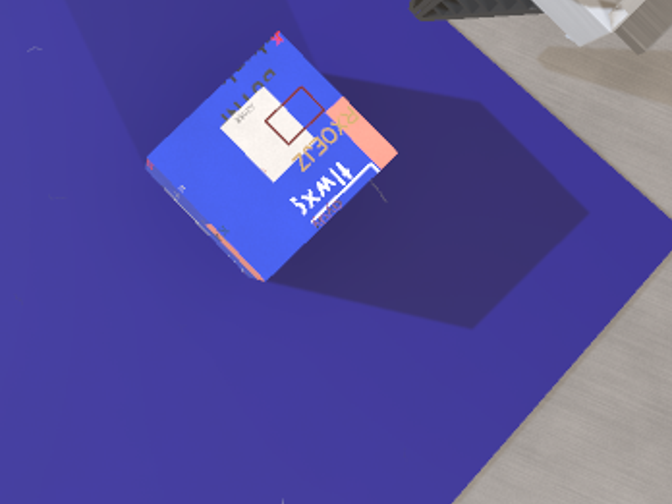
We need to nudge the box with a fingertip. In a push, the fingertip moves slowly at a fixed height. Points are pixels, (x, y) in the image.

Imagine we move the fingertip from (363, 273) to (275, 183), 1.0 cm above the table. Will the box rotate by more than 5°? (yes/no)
no
